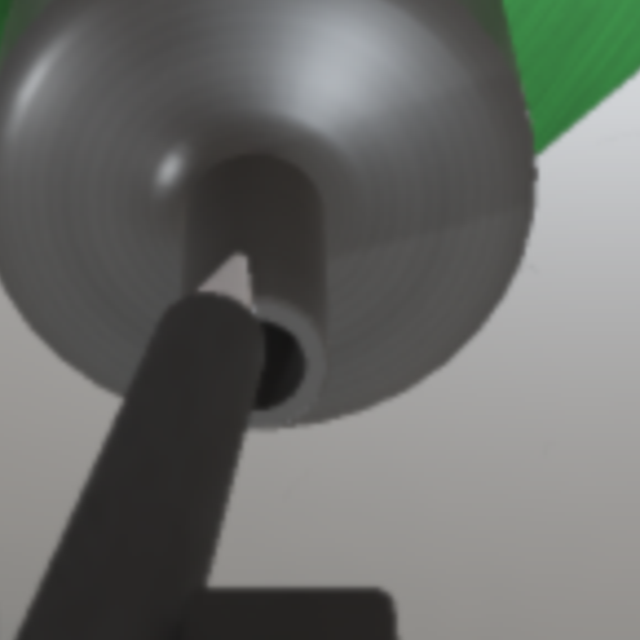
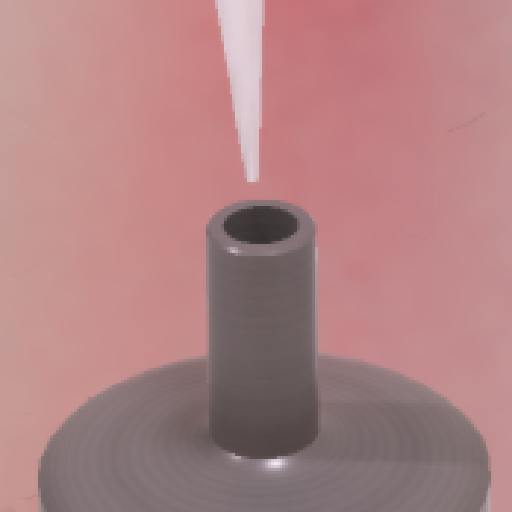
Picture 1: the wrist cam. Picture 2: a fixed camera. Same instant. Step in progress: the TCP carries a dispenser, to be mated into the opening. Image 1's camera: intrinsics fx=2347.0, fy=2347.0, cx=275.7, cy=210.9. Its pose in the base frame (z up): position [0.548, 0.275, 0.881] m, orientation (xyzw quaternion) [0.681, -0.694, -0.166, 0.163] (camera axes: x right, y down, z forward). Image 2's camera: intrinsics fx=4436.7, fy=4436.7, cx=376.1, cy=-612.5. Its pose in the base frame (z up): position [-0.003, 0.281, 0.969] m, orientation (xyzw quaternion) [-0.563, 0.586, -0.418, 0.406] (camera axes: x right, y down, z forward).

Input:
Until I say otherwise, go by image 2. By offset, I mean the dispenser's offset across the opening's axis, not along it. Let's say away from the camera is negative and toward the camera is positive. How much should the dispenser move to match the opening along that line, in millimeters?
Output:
+9.8 mm

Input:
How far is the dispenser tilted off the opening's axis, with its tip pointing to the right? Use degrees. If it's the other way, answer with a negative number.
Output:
3

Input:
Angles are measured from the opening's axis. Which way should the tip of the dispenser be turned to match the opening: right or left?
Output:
Left

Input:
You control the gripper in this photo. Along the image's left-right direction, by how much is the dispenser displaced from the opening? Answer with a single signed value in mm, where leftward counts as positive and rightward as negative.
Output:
+0.9 mm

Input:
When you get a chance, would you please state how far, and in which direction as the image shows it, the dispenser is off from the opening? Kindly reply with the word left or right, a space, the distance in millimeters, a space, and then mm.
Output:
left 0.9 mm

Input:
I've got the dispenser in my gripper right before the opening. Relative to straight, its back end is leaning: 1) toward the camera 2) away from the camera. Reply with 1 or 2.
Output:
2

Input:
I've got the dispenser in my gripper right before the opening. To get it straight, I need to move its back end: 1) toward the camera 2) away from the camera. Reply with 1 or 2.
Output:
1
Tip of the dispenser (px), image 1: [238, 262]
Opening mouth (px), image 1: [252, 365]
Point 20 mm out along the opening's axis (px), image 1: [250, 502]
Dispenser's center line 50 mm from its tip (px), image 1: [174, 445]
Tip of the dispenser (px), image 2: [252, 181]
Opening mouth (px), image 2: [261, 225]
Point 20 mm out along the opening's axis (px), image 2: [258, 68]
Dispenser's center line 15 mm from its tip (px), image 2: [243, 54]
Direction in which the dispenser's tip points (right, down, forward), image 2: [0.07, 1.00, 0.05]
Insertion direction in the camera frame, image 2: [0.01, 0.95, 0.32]
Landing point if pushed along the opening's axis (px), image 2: [252, 183]
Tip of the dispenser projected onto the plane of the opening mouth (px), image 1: [238, 260]

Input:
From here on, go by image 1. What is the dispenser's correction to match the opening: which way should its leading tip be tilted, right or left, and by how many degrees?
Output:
Left, 4 degrees

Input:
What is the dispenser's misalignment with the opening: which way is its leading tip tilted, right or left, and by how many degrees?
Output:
Right, 4 degrees
